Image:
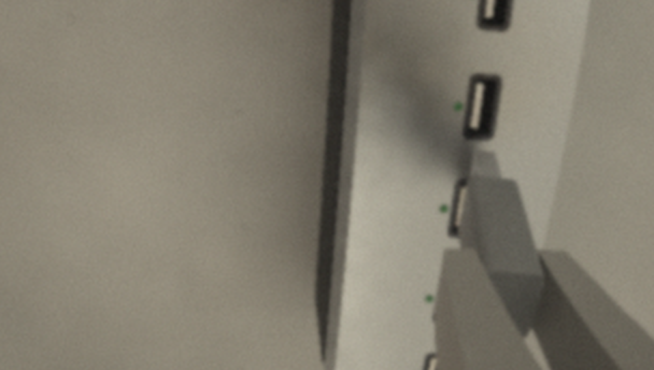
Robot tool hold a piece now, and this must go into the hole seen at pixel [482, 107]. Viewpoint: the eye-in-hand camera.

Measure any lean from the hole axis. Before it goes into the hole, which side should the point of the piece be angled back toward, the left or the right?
It should be angled back toward the left.
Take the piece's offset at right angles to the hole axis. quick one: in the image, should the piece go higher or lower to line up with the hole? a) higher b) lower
a
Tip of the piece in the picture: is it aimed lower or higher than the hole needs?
higher
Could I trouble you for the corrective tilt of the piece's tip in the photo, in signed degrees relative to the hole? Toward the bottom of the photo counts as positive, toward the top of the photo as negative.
+5.5°
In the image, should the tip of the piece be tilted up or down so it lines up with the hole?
down
